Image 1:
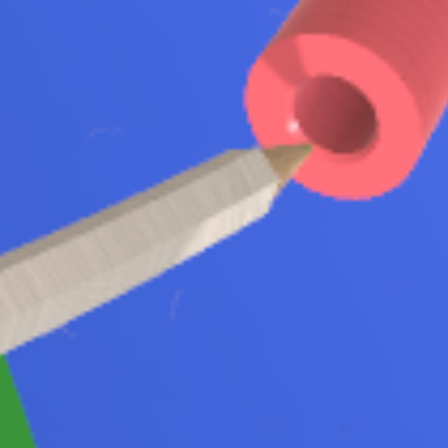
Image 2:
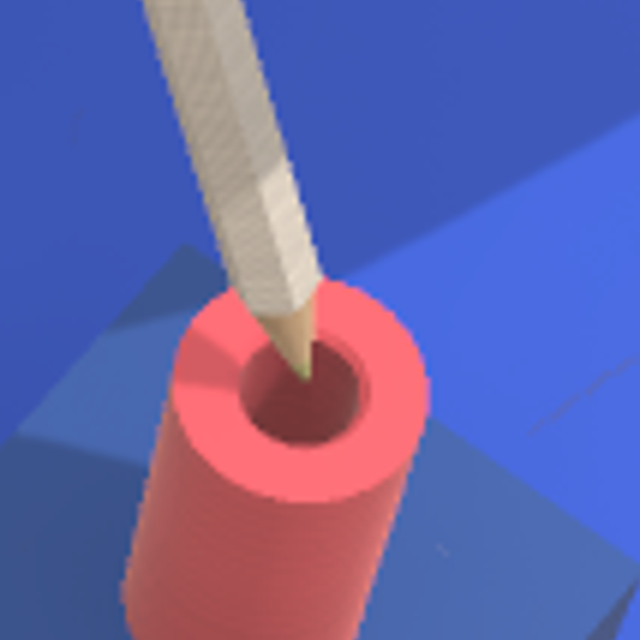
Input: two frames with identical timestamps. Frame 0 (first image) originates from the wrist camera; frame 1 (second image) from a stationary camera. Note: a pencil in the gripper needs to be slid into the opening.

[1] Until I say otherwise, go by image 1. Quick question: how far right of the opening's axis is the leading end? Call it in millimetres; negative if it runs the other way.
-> -0.4
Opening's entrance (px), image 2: [300, 387]
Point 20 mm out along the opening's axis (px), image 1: [271, 208]
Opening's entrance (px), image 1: [331, 119]

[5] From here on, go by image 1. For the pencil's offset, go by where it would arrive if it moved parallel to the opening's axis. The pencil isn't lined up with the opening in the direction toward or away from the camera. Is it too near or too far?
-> Too far

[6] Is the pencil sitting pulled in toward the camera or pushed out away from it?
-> Pushed out away from the camera, 1.4 mm.

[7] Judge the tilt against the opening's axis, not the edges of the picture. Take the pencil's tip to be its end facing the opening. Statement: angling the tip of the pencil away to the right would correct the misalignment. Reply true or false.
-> false

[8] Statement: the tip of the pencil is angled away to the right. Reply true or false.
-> true
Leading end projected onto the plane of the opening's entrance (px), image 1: [325, 124]

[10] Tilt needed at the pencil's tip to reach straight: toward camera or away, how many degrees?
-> Toward, 14°

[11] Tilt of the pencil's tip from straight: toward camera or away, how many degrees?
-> Away, 14°
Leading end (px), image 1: [310, 146]
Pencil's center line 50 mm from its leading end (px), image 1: [90, 262]
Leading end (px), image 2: [305, 377]
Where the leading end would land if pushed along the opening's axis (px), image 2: [299, 398]

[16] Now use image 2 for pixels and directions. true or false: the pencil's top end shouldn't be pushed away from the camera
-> true

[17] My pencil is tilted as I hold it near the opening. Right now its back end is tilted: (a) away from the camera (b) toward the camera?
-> a

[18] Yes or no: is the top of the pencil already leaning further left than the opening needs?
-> yes

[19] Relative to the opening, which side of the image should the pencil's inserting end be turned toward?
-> Left
